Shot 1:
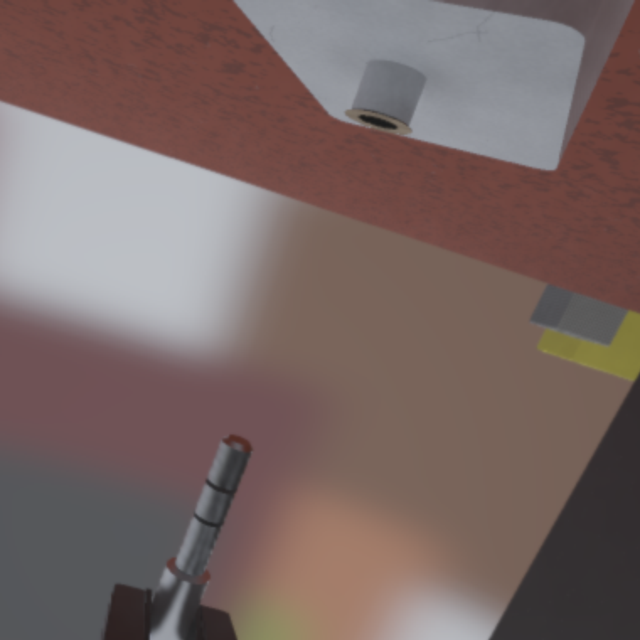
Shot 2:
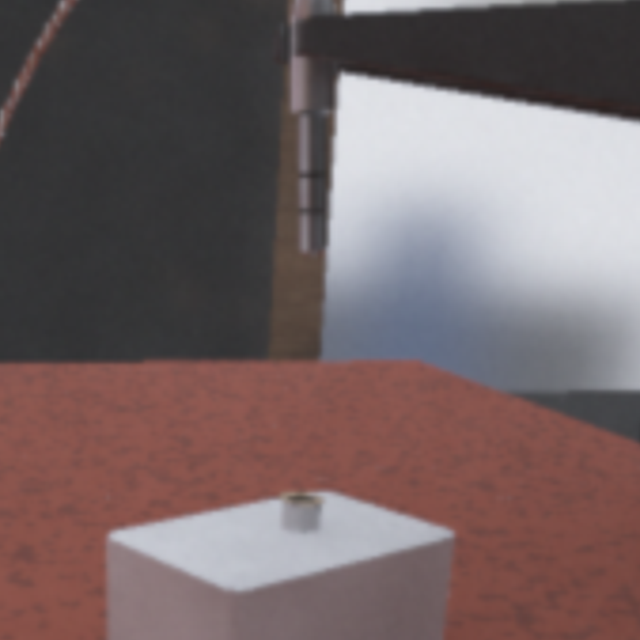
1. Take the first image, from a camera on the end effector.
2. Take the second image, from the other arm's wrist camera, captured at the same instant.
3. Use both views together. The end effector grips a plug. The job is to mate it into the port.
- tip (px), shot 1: (239, 439)
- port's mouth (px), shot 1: (378, 122)
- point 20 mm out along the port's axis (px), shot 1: (330, 251)
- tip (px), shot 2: (313, 254)
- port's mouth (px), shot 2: (301, 498)
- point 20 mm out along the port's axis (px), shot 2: (307, 415)
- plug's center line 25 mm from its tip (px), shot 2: (313, 135)
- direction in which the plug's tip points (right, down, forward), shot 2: [0.03, 0.94, 0.34]
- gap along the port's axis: 55.9 mm
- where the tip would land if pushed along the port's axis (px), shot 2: (297, 494)
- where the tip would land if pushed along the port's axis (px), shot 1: (355, 113)

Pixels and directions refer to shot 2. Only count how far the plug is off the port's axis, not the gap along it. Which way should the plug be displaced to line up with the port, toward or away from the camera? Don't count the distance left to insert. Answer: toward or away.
toward

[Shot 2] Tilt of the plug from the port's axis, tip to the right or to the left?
right
